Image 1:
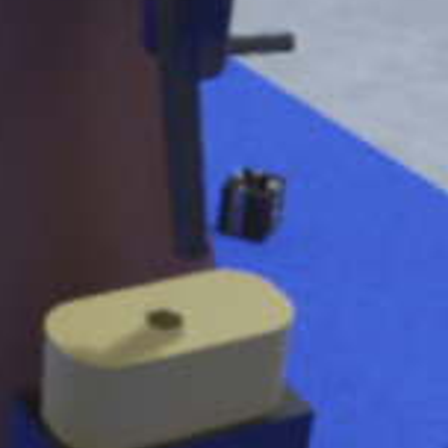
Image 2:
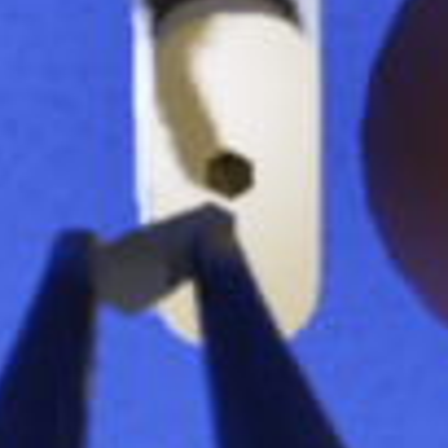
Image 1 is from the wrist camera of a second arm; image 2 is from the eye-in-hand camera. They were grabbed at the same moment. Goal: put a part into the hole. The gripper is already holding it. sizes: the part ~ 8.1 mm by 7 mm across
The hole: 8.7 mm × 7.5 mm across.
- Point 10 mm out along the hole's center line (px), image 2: (234, 193)
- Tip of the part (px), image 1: (191, 247)
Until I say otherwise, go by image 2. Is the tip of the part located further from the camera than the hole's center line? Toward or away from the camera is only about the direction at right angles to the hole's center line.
Yes
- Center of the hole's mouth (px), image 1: (164, 319)
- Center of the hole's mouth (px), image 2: (230, 175)
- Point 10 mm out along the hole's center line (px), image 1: (168, 279)
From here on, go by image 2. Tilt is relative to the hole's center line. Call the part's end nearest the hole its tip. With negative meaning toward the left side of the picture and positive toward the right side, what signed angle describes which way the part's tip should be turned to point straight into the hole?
-7°
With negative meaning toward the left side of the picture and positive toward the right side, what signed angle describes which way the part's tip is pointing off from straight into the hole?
+7°
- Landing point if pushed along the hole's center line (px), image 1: (182, 326)
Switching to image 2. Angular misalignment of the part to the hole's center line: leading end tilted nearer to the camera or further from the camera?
Further
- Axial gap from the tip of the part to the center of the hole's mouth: 1.9 cm
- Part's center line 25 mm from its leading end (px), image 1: (184, 154)
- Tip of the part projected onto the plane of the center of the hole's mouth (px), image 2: (207, 190)
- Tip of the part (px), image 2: (212, 228)
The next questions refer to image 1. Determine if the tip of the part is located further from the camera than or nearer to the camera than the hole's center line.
Nearer
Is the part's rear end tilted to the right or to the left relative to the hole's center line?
Left
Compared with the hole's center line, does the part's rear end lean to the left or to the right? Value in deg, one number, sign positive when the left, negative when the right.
7
